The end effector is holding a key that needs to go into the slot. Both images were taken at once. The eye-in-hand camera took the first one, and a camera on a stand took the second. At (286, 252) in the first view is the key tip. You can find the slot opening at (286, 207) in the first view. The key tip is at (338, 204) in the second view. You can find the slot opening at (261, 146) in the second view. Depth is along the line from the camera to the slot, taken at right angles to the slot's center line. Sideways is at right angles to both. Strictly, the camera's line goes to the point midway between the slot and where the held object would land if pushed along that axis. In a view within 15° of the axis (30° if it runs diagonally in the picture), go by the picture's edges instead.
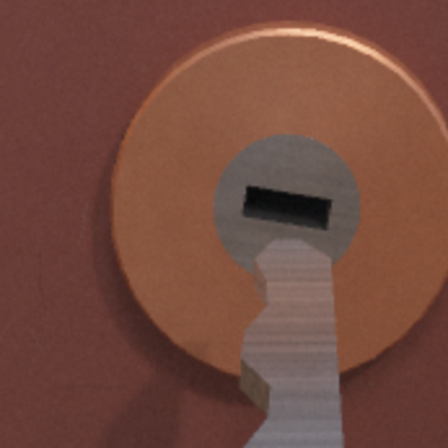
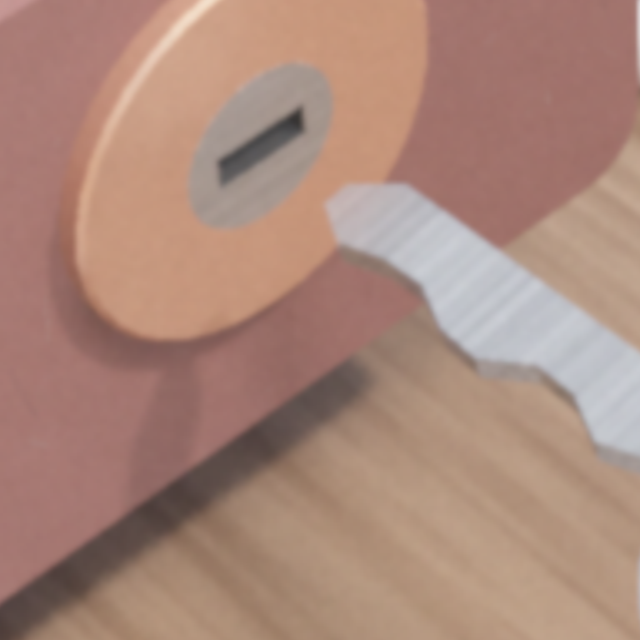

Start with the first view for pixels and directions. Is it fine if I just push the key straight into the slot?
No. Twist the key 9.0° clockwise, as seen from its rear end. Then guide it straight in.
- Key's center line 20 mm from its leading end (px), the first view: (287, 403)
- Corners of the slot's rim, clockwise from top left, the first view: (247, 184), (332, 199), (326, 230), (241, 216)
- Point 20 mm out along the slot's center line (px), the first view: (281, 337)
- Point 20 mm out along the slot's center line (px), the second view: (463, 303)
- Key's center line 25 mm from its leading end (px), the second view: (611, 405)
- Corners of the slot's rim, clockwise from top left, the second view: (216, 160), (302, 103), (304, 133), (219, 189)
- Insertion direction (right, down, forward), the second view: [-0.64, -0.50, 0.58]
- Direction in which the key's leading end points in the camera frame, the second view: [-0.66, -0.49, 0.57]
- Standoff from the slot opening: 8 mm
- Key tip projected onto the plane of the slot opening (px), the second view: (262, 145)
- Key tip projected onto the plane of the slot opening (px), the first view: (288, 207)
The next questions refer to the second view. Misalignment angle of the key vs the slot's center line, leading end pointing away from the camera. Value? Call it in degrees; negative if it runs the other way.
-0.7
